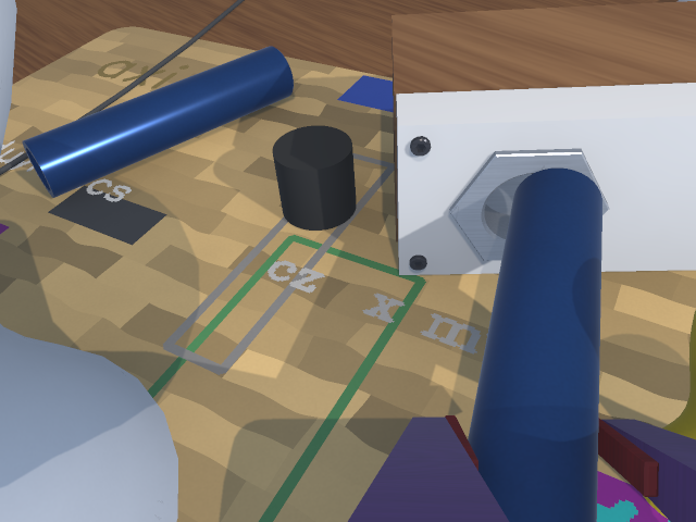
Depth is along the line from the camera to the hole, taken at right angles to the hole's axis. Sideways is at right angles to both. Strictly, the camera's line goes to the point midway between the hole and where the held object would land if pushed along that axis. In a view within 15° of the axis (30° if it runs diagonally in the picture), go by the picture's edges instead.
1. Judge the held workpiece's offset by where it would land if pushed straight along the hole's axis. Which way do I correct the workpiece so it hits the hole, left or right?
left
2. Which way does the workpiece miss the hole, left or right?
right
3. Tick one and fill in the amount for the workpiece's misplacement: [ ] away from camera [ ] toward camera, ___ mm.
Toward camera, 2.4 mm
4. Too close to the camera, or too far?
Too close.
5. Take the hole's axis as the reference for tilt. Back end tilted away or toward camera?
toward
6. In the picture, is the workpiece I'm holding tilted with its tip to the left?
No
